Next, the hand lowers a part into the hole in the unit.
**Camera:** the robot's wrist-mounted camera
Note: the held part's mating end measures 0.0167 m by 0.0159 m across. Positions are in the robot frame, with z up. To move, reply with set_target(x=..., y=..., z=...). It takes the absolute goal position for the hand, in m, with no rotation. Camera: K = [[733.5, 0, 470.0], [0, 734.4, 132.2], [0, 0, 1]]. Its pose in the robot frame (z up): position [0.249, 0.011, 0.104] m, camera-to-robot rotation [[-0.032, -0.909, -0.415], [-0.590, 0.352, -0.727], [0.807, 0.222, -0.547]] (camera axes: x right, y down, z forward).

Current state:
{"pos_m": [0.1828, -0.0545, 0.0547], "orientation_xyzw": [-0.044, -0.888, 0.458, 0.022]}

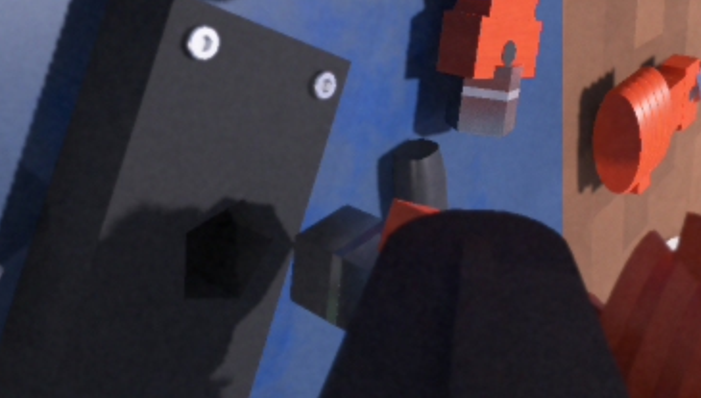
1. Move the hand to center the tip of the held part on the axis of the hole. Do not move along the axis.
set_target(x=0.1842, y=-0.0449, z=0.0547)
